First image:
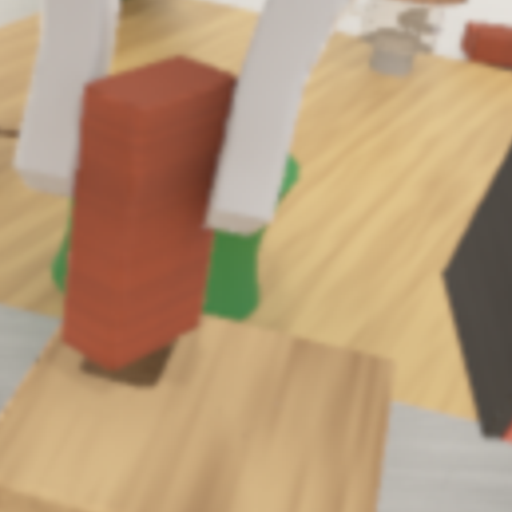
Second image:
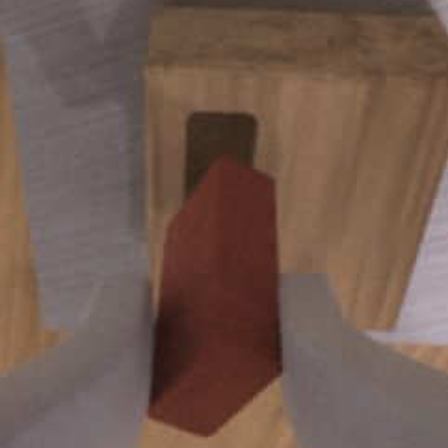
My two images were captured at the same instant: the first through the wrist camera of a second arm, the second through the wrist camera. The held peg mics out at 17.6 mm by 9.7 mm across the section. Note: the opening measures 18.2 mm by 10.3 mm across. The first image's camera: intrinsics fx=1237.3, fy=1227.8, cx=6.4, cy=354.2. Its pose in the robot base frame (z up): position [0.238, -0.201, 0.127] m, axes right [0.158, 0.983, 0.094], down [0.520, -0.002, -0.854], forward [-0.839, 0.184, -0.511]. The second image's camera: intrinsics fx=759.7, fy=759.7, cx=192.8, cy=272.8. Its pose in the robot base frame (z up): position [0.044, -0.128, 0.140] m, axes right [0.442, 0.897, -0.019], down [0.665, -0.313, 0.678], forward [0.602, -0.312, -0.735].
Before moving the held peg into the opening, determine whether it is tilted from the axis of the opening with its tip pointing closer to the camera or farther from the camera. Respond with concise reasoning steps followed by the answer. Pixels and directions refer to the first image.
If it were straight, the held peg would be seen about 61° from end-on
It's seen about 59° from end-on
Its back end leans 61 - 59 = 2° closer to the camera, so its tip points farther from the camera
Answer: farther
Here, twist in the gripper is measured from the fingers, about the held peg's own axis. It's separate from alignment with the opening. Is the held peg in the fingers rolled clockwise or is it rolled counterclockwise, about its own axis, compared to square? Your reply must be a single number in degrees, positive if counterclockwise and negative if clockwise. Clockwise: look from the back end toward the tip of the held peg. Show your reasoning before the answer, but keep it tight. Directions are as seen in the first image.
Across its tip, its midline runs from (103, 318) to (159, 349)
Square in the fingers, that would run from (93, 327) to (168, 340)
So it's rolled about 32° clockwise
Answer: -32
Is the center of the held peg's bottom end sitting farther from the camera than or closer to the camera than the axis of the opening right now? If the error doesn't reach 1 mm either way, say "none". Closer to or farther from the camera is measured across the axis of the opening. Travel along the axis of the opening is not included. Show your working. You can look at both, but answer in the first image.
The first image: tip at (131, 334), opening at (132, 348)
The second image: tip at (219, 206), opening at (219, 165)
Let g be the gap along the axis, d the offset away from the first image's camera, and s the offset to the right in the first image
s ≈ -0.5 mm
In the first image it looks 1.9 mm out along the axis: 0.87 g + 0.5 d = 1.9
In the second image it looks 5.9 mm out along the axis: 0.57 g - 0.82 d - 0.08 s = 5.9
Solving: g = 4.5 mm, d = -4.0 mm
Answer: closer
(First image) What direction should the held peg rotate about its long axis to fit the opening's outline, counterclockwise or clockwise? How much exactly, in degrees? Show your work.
Across its tip, its midline runs from (103, 318) to (159, 349)
Matched to the opening, that would run from (94, 326) to (168, 342)
So it's rolled about 28° clockwise
Answer: 28° counterclockwise
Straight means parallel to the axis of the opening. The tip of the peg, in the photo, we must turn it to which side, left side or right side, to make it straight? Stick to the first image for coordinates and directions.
left
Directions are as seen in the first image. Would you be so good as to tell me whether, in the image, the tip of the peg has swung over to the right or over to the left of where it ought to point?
It has swung 2° over to the right.
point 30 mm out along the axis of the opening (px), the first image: (168, 134)
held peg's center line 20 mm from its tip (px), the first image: (148, 191)
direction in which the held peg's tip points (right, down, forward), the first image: [-0.05, 0.84, 0.54]
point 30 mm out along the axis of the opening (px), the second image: (220, 310)
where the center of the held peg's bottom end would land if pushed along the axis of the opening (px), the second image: (219, 188)
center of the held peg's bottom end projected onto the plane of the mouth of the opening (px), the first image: (126, 363)
